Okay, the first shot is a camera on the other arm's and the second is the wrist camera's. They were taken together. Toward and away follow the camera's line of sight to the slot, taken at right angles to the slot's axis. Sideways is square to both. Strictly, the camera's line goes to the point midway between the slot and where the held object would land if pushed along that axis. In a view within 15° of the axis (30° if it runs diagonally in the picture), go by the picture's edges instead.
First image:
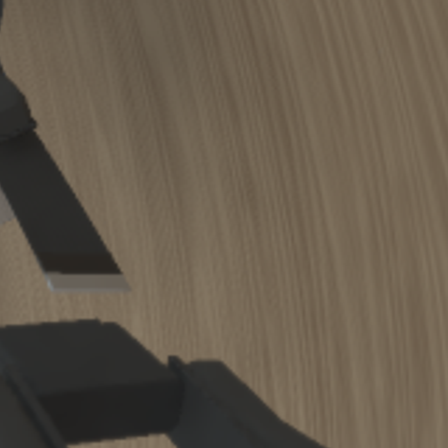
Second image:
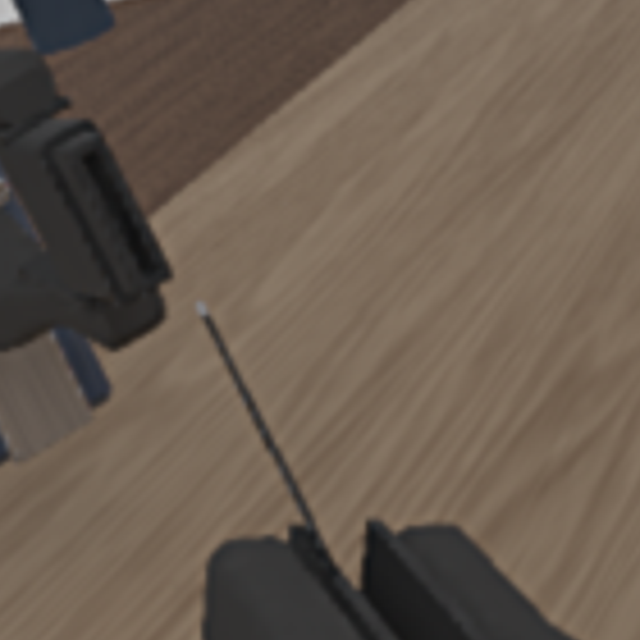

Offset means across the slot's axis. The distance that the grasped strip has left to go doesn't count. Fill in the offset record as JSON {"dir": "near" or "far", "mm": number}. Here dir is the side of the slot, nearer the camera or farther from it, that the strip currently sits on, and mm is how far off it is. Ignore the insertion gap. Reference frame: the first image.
{"dir": "far", "mm": 11.4}
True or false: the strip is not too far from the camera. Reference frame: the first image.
False
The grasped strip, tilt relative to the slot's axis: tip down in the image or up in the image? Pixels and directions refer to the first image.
down
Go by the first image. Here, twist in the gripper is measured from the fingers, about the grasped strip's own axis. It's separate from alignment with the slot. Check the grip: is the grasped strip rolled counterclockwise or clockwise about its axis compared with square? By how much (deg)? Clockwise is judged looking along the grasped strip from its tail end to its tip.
28° counterclockwise
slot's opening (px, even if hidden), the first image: (39, 337)
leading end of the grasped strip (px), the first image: (92, 290)
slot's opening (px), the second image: (122, 215)
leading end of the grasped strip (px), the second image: (226, 359)
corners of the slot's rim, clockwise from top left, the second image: (83, 158), (97, 150), (159, 271), (145, 279)
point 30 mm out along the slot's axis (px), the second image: (233, 237)
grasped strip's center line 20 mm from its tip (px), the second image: (265, 434)
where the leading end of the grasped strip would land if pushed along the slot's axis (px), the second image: (175, 339)
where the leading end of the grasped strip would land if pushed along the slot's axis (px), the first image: (132, 324)
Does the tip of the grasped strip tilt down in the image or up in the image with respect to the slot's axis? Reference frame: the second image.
up
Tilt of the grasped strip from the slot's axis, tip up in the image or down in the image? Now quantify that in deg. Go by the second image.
15° up
